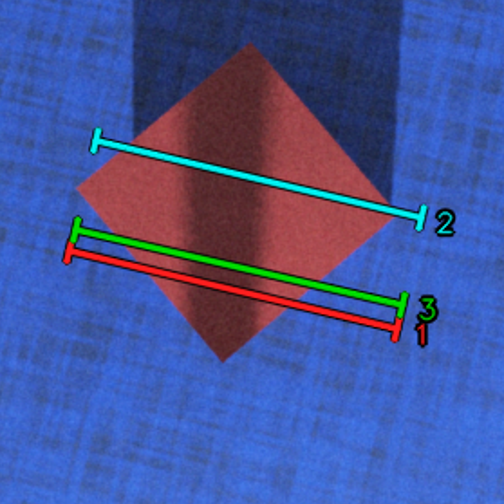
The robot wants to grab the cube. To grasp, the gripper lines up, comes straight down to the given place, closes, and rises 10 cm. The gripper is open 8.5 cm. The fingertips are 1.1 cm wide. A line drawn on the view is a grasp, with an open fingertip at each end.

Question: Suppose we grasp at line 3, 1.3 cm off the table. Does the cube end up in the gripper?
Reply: No.
